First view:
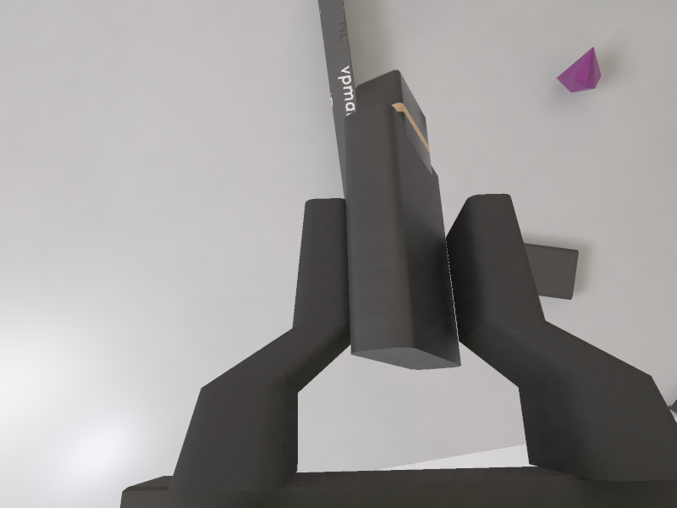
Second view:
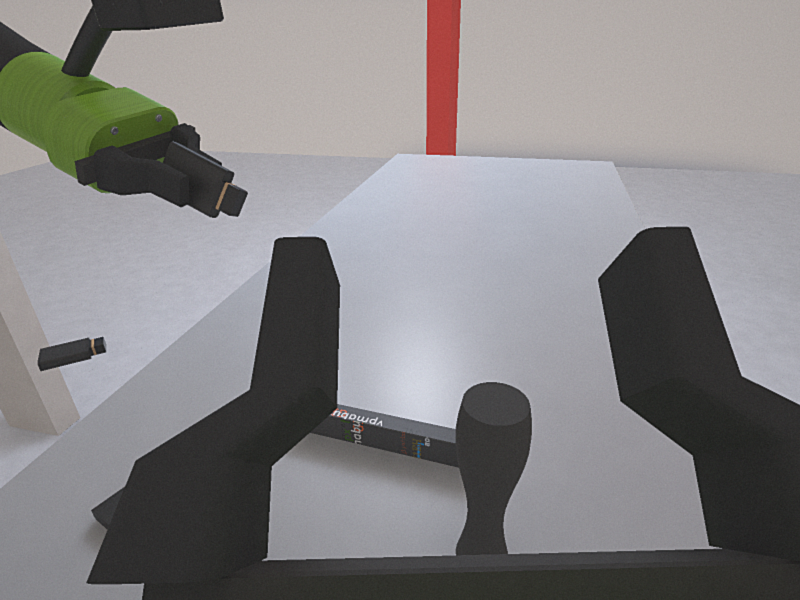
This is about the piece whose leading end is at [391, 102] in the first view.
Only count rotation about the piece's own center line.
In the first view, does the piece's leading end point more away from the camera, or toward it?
Away
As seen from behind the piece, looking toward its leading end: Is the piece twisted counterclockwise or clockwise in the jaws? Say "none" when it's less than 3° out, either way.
Counterclockwise
